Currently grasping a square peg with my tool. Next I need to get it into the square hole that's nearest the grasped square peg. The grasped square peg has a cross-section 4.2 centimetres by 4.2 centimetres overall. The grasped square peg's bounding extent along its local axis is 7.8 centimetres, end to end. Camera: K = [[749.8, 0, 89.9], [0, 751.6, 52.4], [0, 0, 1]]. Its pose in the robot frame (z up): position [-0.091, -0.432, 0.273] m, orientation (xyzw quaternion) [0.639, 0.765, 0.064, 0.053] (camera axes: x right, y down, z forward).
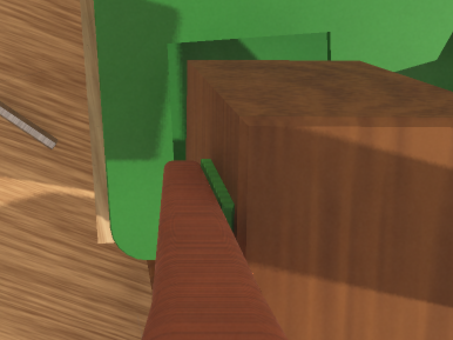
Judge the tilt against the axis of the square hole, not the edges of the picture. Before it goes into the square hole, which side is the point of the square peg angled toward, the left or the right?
It's angled toward the right.

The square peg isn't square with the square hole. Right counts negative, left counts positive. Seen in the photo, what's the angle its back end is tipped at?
2°

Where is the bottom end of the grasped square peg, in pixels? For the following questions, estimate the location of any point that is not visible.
(269, 143)

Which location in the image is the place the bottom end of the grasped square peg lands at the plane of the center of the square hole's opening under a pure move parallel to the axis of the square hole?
(252, 122)

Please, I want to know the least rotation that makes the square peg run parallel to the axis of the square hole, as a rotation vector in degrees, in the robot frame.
[-2, 3, 0]

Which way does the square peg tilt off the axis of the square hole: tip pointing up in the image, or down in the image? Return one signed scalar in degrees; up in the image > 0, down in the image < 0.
-4

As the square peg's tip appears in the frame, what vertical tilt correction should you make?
Tip tilted up

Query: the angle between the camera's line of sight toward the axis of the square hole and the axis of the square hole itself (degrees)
19

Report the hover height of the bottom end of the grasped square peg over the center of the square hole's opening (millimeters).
20.7

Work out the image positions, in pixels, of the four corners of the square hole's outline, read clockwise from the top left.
(167, 43), (330, 31), (333, 188), (176, 199)

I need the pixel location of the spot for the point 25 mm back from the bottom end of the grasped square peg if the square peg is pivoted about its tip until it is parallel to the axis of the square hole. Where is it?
(297, 176)

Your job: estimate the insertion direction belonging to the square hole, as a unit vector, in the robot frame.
[0.00, 0.00, -1.00]

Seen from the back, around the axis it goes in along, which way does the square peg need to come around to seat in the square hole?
Counterclockwise

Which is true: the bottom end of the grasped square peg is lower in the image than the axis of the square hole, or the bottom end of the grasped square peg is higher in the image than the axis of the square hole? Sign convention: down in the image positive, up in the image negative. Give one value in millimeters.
1.5

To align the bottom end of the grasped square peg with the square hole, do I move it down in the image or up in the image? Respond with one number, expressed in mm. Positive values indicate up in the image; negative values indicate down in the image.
1.5

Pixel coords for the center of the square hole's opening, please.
(251, 117)

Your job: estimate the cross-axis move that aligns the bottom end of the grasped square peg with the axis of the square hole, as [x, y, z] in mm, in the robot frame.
[-1.4, -0.5, 0.0]

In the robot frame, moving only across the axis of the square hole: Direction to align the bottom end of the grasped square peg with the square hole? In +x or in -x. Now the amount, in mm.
1.4 mm -x

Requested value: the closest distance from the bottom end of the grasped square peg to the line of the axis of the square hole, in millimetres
1.5
